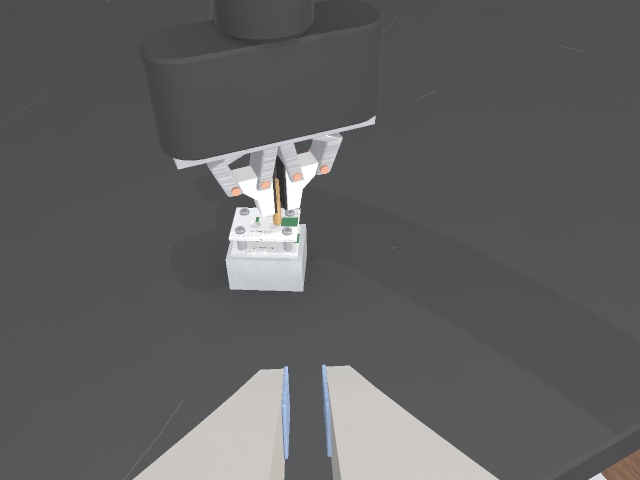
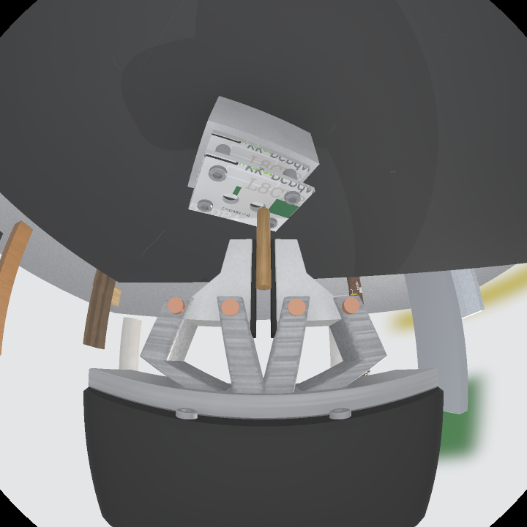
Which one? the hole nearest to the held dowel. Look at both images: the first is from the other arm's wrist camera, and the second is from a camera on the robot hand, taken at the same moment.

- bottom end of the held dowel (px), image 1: (277, 224)
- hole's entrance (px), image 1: (273, 225)
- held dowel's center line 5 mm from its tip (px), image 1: (277, 217)
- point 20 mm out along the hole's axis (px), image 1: (271, 195)
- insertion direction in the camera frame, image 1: [0.02, 0.76, 0.65]
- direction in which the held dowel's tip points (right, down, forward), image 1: [0.02, 0.76, 0.65]
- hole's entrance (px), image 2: (257, 207)
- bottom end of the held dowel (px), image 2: (263, 208)
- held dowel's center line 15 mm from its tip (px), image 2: (263, 245)
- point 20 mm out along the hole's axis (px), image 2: (256, 257)
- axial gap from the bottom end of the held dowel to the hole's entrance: 0 mm
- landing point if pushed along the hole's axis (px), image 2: (263, 208)
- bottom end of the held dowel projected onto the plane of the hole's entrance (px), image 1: (277, 224)

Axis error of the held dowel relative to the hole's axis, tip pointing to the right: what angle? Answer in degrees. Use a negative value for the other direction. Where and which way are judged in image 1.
0
